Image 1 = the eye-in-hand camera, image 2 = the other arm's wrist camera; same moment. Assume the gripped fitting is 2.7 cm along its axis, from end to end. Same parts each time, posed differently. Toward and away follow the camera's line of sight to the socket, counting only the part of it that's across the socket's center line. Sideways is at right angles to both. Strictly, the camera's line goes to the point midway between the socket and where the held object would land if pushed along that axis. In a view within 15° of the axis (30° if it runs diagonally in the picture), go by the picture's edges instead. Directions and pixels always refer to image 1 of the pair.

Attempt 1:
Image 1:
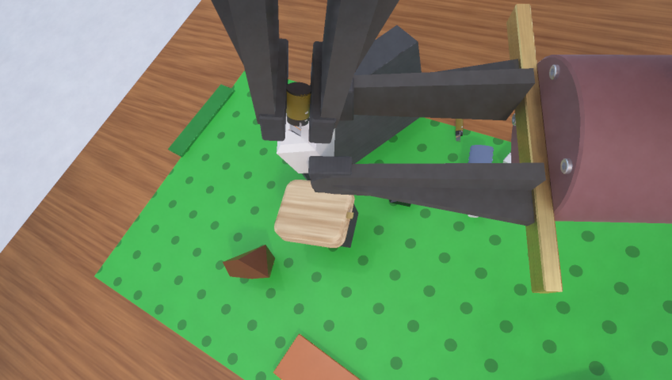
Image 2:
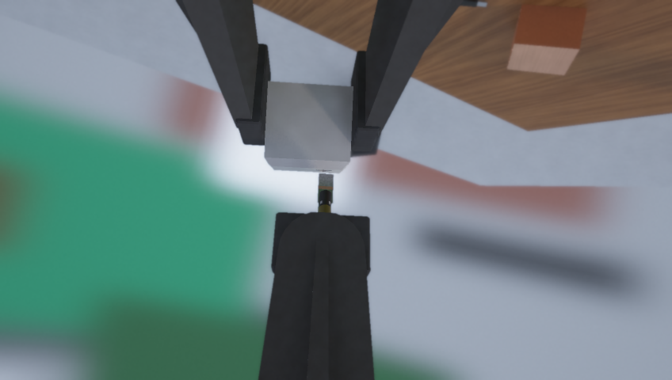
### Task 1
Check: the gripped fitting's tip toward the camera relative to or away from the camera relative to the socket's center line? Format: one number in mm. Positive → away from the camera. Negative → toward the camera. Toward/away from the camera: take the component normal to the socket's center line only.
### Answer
-1.2
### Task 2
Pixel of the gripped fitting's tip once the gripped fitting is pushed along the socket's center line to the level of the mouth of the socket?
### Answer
(298, 131)

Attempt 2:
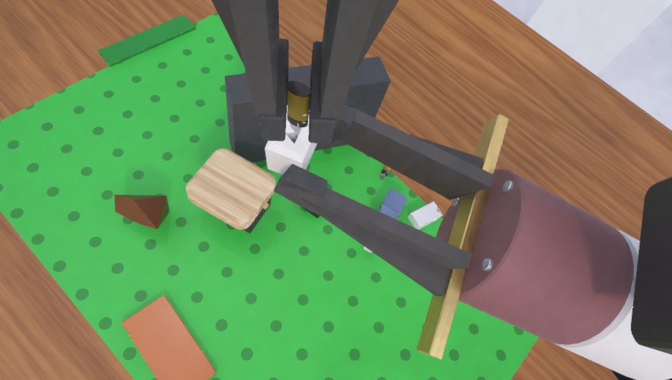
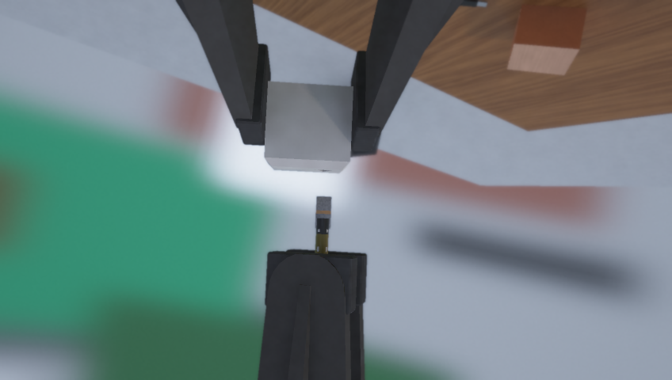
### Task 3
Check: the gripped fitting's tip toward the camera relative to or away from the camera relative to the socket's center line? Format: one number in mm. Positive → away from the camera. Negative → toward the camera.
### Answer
-1.0
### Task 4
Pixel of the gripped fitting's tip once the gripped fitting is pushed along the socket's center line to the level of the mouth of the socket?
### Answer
(296, 138)

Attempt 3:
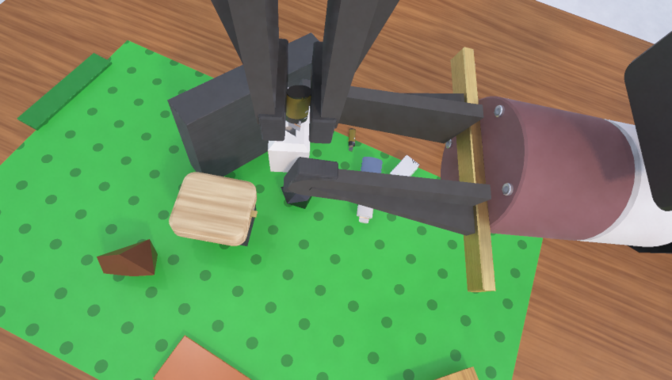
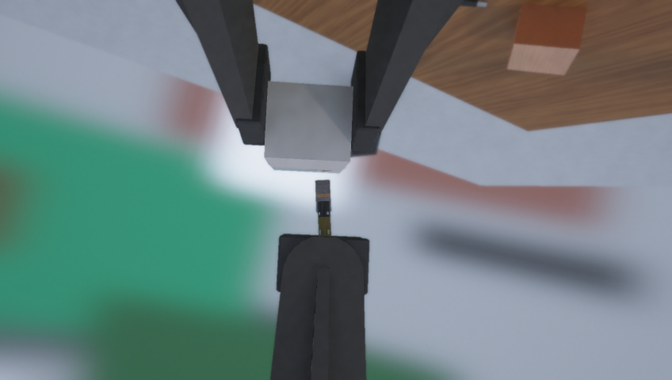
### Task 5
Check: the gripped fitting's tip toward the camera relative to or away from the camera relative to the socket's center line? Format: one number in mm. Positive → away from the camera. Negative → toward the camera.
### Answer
0.0
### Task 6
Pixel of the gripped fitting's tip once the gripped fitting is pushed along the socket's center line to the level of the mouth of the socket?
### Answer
(295, 129)

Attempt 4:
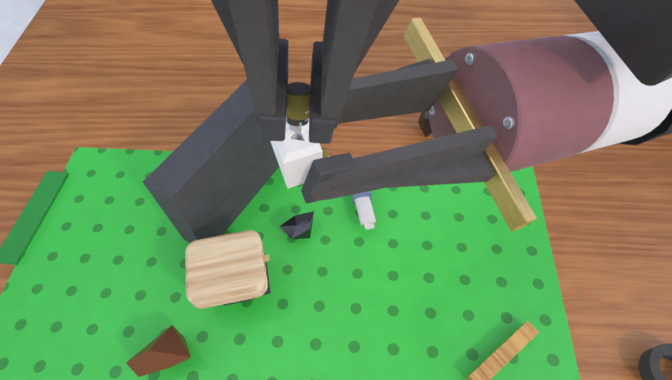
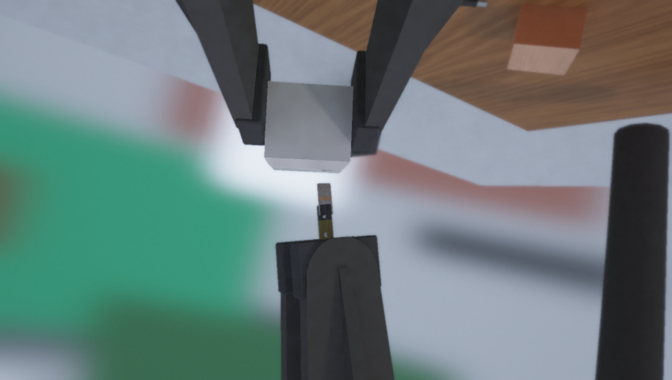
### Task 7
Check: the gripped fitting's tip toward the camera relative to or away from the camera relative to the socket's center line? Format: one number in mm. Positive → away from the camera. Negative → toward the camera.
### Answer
0.1
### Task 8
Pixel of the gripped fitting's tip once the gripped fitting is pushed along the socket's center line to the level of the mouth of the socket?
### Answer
(297, 135)

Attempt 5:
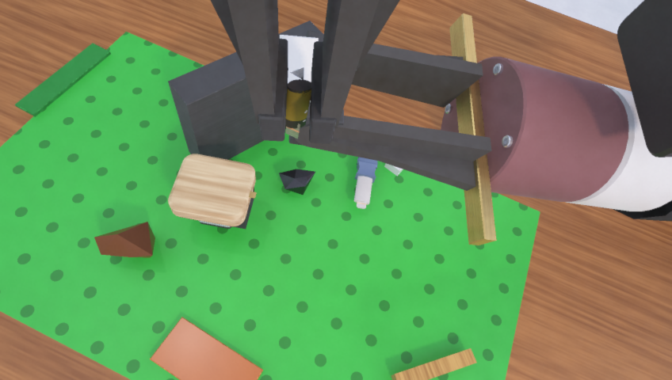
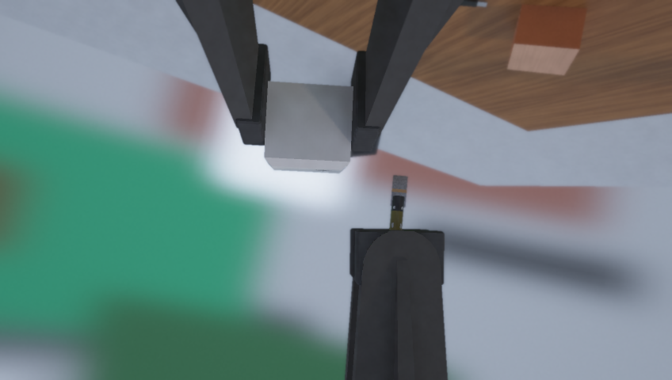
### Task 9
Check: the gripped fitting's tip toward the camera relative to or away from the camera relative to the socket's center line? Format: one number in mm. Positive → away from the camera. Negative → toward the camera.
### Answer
-23.6
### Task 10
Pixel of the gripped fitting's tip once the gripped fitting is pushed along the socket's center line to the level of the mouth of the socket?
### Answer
(293, 133)
